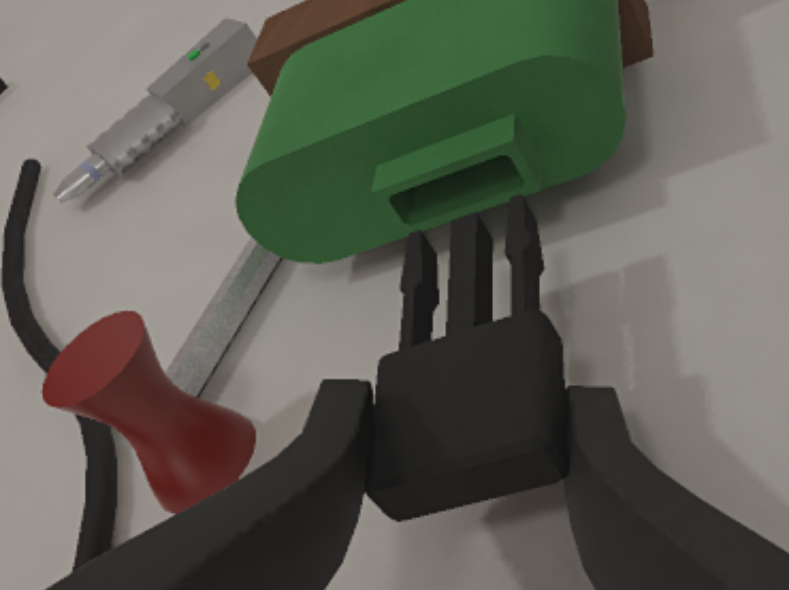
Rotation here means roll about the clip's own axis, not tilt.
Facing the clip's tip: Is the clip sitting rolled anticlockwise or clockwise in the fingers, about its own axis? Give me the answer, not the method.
Clockwise
